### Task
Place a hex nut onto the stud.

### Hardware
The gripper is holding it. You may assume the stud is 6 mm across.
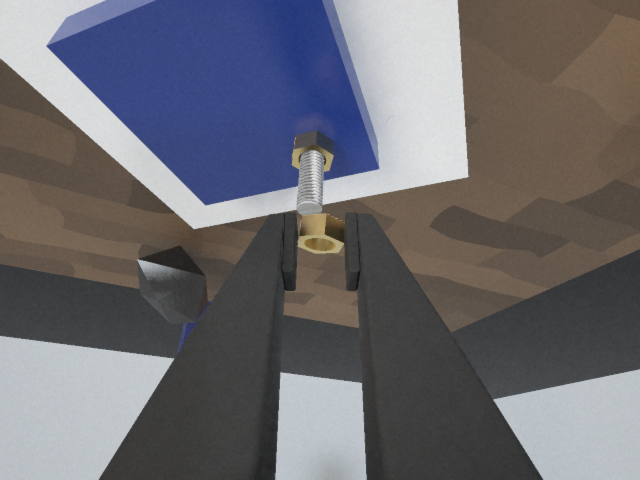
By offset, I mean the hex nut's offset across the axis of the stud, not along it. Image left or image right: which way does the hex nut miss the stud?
Image right

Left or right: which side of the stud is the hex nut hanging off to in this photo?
right

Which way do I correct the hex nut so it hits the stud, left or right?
left

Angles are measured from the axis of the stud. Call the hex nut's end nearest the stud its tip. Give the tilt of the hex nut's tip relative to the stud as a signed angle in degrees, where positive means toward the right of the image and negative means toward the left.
+3°

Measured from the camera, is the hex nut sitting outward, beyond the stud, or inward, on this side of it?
Outward

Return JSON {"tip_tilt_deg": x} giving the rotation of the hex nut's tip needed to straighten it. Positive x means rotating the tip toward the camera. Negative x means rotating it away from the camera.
{"tip_tilt_deg": -8}

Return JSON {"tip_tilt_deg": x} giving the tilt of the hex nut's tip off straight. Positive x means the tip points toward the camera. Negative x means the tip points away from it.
{"tip_tilt_deg": 8}

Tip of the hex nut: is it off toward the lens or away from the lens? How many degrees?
Toward the lens, 8°
